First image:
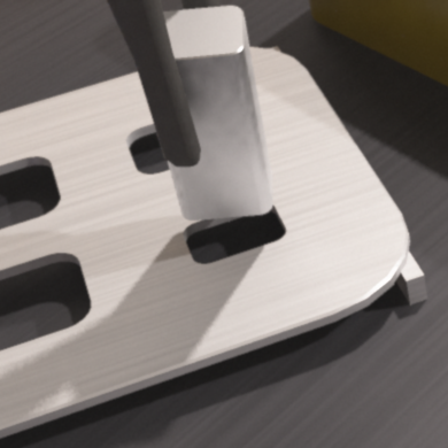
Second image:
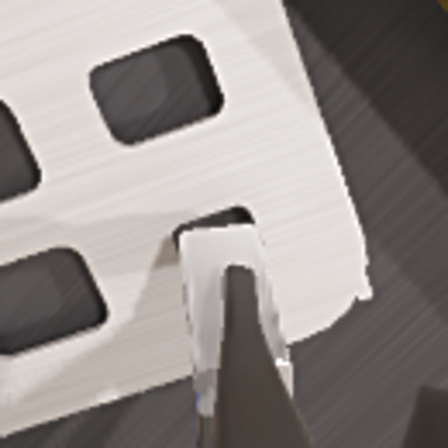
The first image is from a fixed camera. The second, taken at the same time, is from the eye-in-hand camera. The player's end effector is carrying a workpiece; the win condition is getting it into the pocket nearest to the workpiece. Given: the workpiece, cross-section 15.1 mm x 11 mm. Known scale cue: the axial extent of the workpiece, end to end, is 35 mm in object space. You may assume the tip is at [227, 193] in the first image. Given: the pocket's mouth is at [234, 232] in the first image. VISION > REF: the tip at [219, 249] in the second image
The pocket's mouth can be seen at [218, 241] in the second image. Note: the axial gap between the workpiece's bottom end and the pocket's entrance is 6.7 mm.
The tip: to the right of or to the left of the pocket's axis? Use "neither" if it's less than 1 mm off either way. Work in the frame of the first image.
neither
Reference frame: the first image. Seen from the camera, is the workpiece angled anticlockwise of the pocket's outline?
No
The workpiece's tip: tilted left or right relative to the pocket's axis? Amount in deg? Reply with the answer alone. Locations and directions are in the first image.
2 deg left
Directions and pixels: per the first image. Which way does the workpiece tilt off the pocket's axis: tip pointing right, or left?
Left
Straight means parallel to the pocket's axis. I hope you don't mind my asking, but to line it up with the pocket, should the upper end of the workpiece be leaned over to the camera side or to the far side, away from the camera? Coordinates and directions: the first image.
Far side
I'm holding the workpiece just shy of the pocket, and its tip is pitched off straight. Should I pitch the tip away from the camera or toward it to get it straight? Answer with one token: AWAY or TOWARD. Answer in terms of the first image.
TOWARD
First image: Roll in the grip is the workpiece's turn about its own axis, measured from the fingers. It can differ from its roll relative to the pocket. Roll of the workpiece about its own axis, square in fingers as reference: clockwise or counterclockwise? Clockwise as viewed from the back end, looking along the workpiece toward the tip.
Counterclockwise
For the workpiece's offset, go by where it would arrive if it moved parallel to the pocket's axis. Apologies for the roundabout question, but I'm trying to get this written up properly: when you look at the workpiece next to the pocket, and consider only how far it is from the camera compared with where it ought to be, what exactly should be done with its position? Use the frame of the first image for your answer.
Move it closer to the camera
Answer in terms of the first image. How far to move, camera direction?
1.7 mm toward the camera.
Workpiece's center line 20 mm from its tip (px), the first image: [207, 105]
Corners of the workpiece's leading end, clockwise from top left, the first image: [182, 173], [271, 165], [273, 214], [181, 222]
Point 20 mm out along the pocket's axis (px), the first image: [207, 133]
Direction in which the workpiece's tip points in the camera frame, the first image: [0.05, 0.63, 0.78]
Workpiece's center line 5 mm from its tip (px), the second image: [222, 267]
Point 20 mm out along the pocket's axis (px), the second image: [221, 295]
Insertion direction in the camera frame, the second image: [-0.01, -0.38, 0.93]
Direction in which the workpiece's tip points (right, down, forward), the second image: [-0.10, -0.54, 0.83]
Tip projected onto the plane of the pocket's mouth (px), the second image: [218, 233]
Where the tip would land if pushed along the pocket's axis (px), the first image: [235, 225]
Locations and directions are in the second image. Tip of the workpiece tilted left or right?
Left
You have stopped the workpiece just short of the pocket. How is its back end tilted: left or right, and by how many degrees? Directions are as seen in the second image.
Right, 4°
